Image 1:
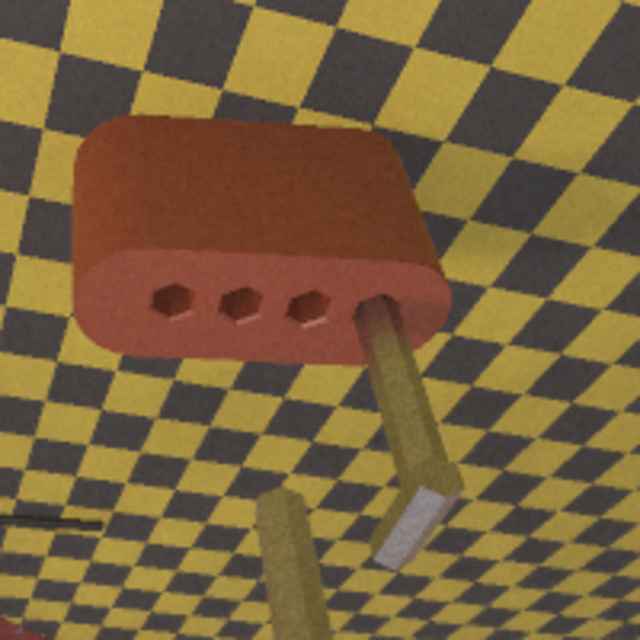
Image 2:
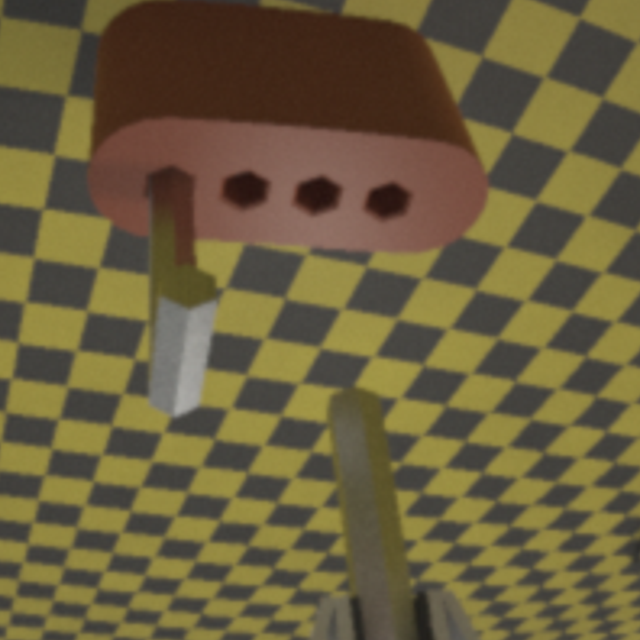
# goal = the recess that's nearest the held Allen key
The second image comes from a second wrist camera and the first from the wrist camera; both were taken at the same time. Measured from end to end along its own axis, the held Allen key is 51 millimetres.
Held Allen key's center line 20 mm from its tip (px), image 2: (373, 540)
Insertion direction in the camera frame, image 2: [-0.01, -0.80, 0.59]
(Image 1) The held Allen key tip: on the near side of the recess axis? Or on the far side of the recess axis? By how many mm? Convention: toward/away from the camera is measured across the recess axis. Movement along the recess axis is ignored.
0 mm
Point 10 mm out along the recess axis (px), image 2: (326, 238)
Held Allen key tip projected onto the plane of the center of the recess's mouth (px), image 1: (245, 306)
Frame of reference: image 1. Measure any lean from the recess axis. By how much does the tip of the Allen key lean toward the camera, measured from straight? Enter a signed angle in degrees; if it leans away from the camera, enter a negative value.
-6.0°
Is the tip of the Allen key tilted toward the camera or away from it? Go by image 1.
away
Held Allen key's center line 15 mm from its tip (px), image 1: (294, 587)
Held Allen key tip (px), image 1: (278, 501)
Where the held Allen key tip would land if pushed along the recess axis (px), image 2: (313, 195)
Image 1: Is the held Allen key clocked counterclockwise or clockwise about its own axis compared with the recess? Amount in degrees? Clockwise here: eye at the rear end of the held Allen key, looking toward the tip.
5.8° counterclockwise
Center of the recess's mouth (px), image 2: (317, 196)
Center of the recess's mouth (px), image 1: (241, 306)
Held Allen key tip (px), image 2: (351, 399)
